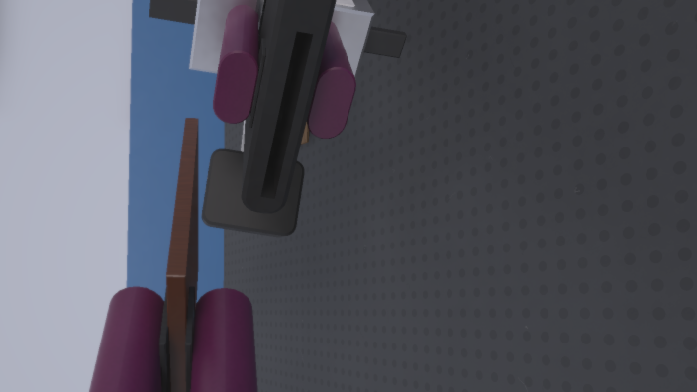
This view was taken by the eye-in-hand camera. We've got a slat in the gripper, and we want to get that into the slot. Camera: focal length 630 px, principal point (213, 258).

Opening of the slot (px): (284, 121)
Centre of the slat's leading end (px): (192, 198)
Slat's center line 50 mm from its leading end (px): (184, 306)
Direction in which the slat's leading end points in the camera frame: [0.01, -0.57, 0.82]
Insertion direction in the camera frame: [0.06, -0.58, 0.82]
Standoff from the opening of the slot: 0.0120 m
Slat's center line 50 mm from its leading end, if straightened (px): (173, 307)
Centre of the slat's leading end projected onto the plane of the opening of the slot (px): (195, 179)
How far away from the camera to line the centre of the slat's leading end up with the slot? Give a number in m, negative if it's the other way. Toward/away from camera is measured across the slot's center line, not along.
-0.0203
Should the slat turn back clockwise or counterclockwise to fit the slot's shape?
clockwise
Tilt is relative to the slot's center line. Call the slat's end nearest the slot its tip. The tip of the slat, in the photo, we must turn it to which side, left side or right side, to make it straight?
right
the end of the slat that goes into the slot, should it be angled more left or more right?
right
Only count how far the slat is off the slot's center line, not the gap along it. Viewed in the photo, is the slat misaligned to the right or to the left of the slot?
Left
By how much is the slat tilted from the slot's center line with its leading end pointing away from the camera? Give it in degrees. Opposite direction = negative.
0.6
